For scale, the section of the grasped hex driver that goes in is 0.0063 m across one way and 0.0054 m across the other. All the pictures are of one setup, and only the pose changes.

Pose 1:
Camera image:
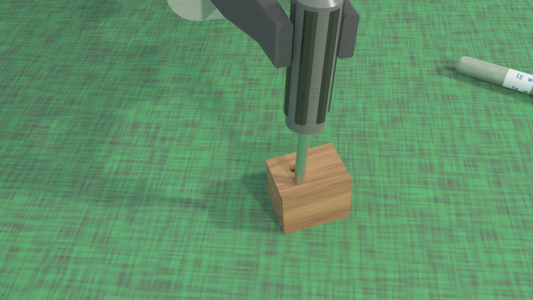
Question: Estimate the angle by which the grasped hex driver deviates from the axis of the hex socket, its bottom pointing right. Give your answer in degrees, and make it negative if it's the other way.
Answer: -5
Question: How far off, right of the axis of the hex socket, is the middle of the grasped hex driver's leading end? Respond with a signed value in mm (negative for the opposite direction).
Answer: 2.5
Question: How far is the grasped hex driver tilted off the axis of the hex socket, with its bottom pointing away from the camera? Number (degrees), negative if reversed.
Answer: -3
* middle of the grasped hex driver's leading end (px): [299, 181]
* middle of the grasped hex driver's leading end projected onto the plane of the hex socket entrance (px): [299, 181]
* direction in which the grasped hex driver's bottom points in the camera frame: [-0.03, 0.73, 0.69]

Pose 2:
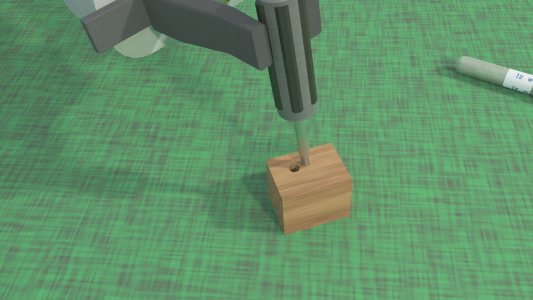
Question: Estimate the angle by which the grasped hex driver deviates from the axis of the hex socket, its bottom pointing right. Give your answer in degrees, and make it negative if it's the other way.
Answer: 5
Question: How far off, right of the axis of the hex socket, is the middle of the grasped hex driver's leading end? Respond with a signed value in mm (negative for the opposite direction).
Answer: 6.9
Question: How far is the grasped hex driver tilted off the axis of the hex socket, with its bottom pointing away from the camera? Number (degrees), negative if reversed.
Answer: 2
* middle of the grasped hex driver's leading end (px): [305, 163]
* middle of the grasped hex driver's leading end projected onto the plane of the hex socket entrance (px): [305, 165]
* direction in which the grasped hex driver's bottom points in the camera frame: [0.16, 0.67, 0.73]

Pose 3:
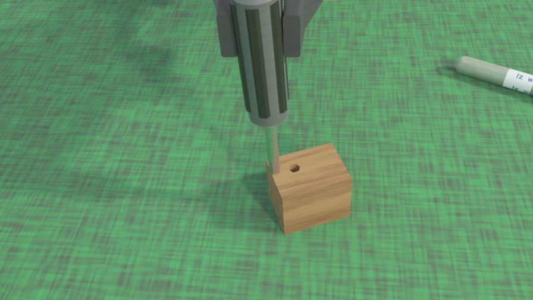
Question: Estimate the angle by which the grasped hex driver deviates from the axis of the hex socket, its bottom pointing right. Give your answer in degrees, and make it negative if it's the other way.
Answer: 1
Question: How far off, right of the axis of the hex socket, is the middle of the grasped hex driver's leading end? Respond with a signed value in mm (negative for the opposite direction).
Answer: -11.5
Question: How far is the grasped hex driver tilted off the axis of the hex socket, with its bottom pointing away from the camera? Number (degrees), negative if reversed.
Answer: 0
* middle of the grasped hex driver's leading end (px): [274, 170]
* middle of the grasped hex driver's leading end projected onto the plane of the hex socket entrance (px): [275, 171]
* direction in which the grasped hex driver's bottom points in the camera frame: [0.09, 0.70, 0.71]

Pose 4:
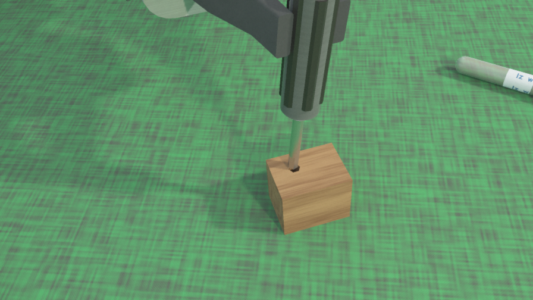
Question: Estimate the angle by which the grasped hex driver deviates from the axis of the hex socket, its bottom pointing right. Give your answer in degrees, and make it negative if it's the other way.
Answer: -6
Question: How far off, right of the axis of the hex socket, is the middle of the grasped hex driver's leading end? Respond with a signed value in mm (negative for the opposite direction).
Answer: -1.0
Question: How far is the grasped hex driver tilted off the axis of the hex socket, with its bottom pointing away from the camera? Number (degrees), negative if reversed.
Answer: -1
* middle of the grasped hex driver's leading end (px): [292, 166]
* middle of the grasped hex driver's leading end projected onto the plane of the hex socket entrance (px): [292, 166]
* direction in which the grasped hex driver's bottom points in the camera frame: [-0.05, 0.71, 0.70]

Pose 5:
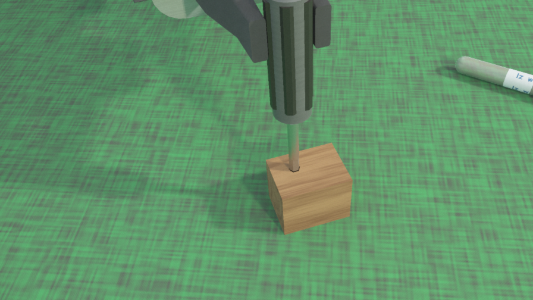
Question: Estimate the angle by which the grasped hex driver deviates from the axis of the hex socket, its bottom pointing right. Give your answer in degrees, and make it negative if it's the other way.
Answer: 0
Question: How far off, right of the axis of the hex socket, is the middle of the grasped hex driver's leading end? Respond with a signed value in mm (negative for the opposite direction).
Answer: 0.0
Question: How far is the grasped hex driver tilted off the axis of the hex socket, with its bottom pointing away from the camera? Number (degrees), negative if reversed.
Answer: 0
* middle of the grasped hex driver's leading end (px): [294, 167]
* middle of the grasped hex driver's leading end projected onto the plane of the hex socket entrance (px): [294, 168]
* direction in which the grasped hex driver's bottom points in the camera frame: [0.06, 0.70, 0.72]

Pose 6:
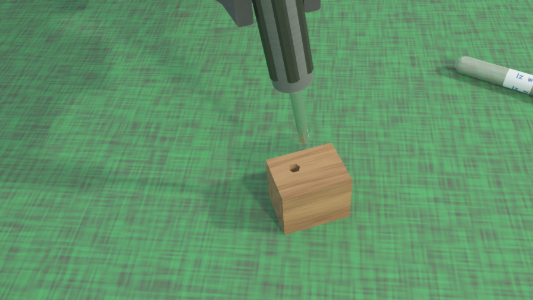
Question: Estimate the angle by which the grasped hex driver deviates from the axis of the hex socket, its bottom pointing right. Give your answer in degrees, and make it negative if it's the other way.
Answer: 7
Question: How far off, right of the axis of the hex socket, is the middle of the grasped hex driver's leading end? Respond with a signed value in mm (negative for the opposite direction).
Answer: 6.3
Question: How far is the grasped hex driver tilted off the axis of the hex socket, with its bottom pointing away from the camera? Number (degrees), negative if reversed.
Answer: 1
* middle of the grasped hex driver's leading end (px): [304, 140]
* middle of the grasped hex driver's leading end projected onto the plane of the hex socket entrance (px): [304, 165]
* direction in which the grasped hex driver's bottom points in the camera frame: [0.19, 0.67, 0.72]

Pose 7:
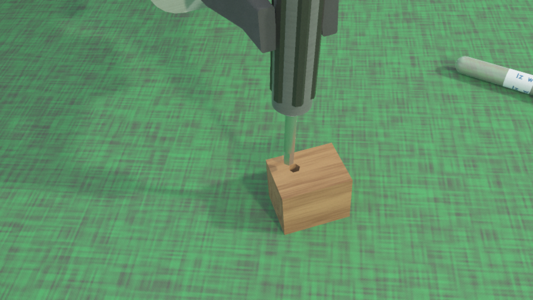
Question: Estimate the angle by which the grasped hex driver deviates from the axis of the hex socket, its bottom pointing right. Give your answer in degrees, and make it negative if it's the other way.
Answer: -4
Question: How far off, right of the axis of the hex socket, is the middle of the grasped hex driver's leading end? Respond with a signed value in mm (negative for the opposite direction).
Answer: -3.3
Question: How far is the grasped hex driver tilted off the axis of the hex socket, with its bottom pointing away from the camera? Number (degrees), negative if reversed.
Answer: 0
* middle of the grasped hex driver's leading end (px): [288, 162]
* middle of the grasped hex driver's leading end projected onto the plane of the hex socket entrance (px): [288, 170]
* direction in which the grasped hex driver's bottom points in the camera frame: [-0.01, 0.70, 0.71]

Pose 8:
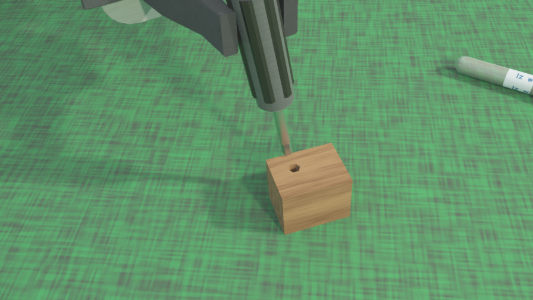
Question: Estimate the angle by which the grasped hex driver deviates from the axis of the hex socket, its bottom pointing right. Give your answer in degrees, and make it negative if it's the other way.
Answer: 7
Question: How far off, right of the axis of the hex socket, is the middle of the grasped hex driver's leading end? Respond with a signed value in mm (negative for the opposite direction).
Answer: -3.6
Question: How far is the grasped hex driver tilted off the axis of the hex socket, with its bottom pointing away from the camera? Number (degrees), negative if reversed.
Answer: 2
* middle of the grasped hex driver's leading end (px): [287, 152]
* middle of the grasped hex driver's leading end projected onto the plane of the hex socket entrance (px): [287, 153]
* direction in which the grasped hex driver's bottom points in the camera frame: [0.18, 0.66, 0.73]
